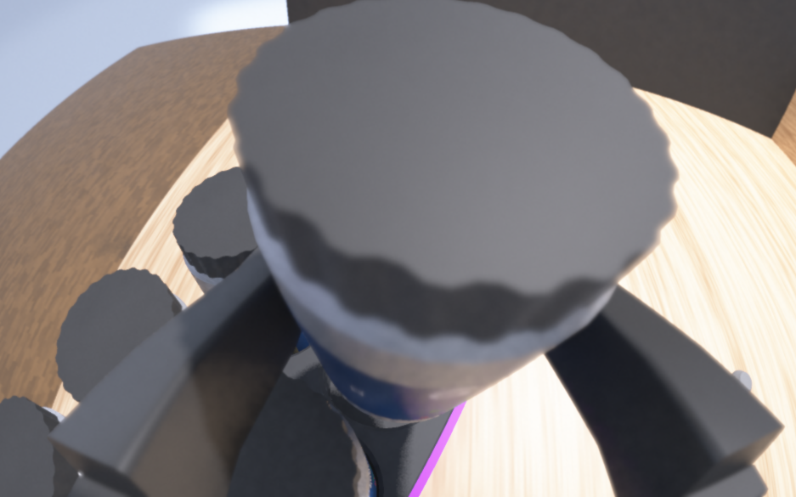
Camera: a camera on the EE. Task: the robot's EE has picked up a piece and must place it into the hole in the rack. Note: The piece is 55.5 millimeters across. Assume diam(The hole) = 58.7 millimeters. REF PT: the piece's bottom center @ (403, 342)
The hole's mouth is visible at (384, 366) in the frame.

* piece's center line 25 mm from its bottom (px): (410, 316)
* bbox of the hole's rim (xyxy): [322, 313, 447, 426]
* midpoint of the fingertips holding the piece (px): (417, 268)
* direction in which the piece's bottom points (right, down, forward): [-0.08, 0.53, 0.84]
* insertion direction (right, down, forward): [-0.04, 0.67, 0.74]
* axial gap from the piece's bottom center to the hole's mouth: 4.73 cm
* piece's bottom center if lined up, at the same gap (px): (382, 315)
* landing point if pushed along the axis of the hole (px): (400, 387)
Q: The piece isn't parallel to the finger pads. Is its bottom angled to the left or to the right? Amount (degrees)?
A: 5 deg left
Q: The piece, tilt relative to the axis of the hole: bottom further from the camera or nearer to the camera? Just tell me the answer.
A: further
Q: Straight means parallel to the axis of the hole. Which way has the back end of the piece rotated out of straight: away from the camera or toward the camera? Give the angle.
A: Toward the camera, 10°
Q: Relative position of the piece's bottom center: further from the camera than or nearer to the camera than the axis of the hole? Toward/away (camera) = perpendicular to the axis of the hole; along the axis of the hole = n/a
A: nearer
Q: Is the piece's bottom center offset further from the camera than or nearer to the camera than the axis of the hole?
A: nearer
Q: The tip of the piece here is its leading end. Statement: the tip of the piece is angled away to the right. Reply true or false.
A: false
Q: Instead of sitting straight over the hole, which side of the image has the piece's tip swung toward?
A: Left
